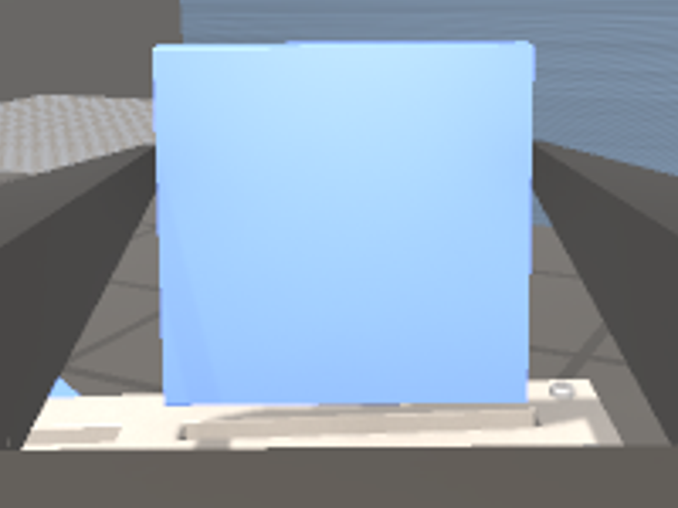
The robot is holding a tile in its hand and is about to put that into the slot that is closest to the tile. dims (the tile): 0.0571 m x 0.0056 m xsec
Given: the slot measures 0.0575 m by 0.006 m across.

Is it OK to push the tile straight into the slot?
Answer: No. Move the tile 2.1 mm right and 1.4 mm away from the camera. Then slide it straight in.
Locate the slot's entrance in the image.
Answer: [359, 424]
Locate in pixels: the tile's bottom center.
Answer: [345, 397]
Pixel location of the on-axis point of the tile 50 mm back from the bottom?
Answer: [343, 87]
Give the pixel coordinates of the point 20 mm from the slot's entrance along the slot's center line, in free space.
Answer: [355, 305]
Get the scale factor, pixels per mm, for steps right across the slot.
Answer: 6.2
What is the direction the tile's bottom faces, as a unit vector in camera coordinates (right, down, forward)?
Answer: [0.01, 0.99, 0.14]
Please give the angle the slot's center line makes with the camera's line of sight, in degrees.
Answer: 65°
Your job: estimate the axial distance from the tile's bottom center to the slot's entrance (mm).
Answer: 5.3 mm
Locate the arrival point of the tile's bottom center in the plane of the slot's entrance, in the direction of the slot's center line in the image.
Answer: [346, 428]
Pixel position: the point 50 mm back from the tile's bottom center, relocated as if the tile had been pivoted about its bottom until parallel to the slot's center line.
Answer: [333, 87]
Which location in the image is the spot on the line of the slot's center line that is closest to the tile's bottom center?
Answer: [358, 393]
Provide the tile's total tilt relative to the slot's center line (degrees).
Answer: 2°
